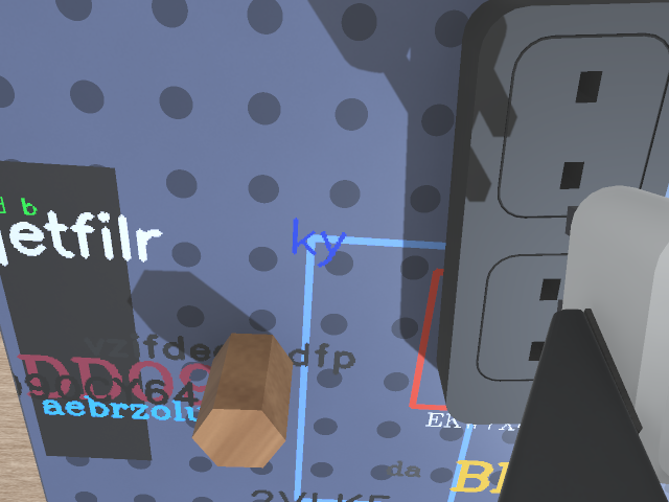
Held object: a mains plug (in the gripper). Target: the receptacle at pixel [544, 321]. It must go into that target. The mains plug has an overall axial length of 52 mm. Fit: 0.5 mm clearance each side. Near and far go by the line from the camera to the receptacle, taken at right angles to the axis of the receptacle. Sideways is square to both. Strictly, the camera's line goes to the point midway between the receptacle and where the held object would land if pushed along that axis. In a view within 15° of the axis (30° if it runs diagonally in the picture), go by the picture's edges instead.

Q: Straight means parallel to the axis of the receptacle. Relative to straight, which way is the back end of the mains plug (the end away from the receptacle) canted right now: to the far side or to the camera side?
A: Camera side
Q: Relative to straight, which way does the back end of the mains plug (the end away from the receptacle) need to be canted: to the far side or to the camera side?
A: Far side
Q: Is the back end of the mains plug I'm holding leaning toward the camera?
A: Yes.
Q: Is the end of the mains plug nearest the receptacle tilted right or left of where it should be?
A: left
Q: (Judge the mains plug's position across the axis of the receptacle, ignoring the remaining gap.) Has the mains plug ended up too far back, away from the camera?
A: No
